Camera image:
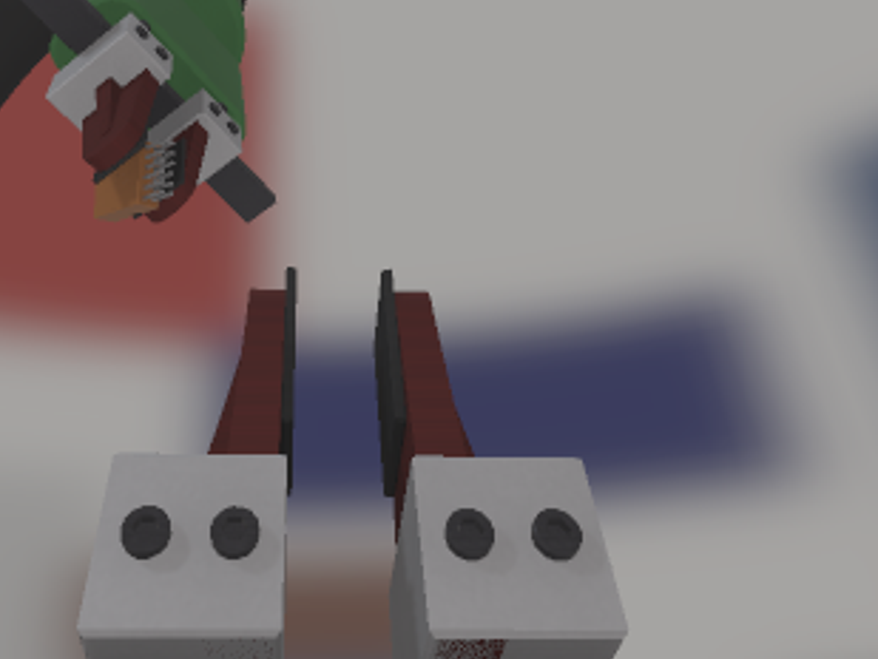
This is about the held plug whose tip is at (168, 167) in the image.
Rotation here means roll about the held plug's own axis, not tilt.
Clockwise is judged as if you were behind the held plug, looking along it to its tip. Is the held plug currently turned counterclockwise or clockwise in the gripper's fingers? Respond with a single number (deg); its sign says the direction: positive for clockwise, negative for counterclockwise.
31
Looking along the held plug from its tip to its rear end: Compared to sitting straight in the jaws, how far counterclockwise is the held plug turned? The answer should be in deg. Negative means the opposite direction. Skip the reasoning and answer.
31
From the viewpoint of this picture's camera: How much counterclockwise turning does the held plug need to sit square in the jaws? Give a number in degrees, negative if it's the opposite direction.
-31
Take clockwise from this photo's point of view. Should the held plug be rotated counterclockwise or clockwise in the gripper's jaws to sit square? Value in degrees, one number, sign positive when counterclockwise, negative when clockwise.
-31
